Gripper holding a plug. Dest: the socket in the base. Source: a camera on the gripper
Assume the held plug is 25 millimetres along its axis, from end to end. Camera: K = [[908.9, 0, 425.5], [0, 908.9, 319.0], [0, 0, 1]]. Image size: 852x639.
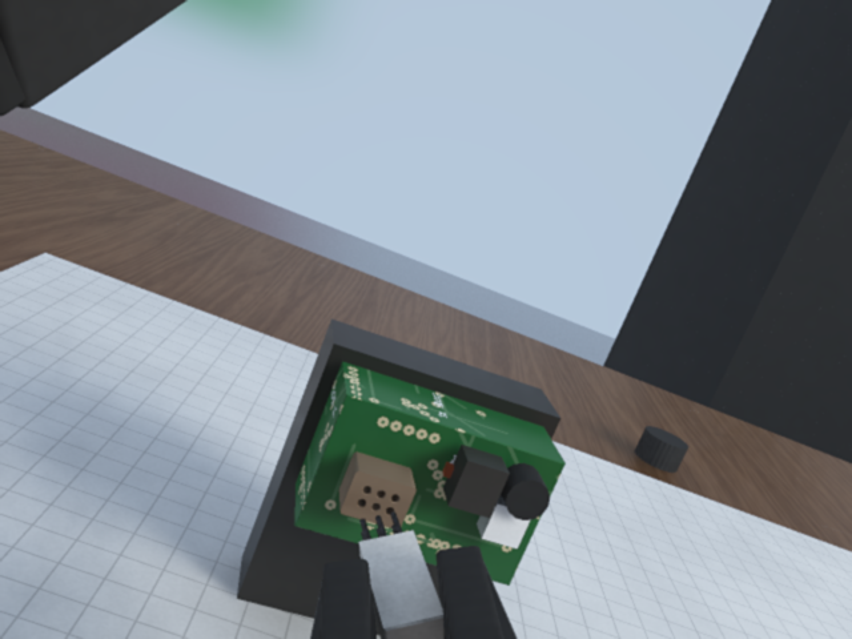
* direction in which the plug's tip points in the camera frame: [-0.25, -0.43, 0.87]
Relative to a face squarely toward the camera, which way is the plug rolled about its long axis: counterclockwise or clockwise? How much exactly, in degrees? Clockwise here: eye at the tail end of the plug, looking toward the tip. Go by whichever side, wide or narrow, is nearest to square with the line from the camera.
clockwise, 10 degrees
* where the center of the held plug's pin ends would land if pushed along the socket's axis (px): (375, 503)
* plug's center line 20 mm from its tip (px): (406, 611)
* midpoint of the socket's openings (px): (378, 500)
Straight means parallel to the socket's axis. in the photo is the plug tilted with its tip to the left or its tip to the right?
left
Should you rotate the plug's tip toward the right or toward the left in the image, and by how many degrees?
Toward the right, 6°
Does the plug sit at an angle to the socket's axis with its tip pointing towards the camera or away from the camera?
towards
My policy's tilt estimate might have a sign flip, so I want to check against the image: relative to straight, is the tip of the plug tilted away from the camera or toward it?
The tip is tilted toward the camera.
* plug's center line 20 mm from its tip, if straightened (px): (389, 594)
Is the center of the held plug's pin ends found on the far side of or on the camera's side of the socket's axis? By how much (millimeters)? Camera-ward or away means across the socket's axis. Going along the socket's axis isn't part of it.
far side, 0.3 mm
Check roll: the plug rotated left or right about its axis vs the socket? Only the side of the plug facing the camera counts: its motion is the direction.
left
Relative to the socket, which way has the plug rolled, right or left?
left
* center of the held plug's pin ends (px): (378, 523)
